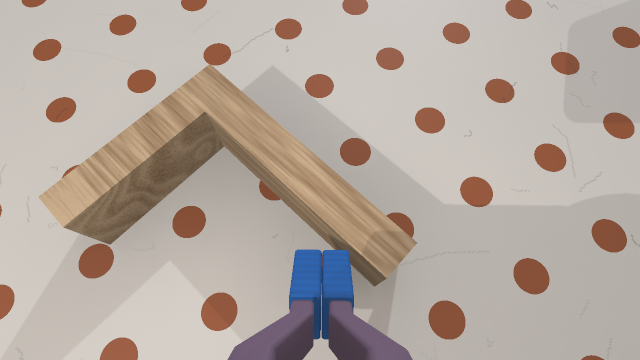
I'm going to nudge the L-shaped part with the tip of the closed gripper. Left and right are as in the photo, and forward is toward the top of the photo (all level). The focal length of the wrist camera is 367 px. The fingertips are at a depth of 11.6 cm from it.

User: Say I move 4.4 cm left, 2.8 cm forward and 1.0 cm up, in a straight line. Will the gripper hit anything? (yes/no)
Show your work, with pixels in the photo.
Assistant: Path of the gripper's tip: (321, 269) to (183, 175)
Height above the table: 2.2 cm to 3.3 cm
Nothing is in the way.
Answer: no
